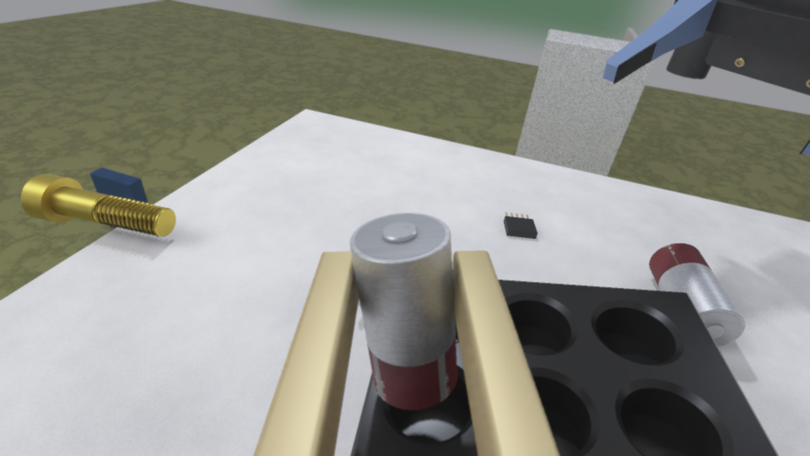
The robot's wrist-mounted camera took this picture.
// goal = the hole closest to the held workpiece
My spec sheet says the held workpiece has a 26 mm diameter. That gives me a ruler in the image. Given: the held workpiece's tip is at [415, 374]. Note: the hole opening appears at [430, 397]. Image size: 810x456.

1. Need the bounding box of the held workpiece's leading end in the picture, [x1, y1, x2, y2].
[373, 344, 457, 410]
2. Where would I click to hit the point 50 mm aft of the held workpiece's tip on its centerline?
[399, 234]
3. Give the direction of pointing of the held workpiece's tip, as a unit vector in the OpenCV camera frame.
[0.09, 0.89, 0.45]
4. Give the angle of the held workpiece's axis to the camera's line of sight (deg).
43 deg
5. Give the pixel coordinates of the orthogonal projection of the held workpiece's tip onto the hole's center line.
[429, 381]
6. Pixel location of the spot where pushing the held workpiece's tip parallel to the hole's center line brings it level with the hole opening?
[416, 390]
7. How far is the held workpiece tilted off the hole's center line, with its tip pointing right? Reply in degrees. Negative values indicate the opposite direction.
3
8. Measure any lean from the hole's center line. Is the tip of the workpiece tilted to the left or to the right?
The tip is tilted to the right.
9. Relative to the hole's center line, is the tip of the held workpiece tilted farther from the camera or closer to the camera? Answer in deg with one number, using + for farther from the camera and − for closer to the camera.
-7
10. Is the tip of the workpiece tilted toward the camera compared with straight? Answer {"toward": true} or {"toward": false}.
{"toward": true}
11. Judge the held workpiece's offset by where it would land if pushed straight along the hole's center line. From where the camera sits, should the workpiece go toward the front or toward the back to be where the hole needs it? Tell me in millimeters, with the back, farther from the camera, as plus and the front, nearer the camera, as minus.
-2.5 mm
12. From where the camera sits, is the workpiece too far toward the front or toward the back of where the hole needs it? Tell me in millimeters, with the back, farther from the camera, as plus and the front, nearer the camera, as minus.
+2.5 mm
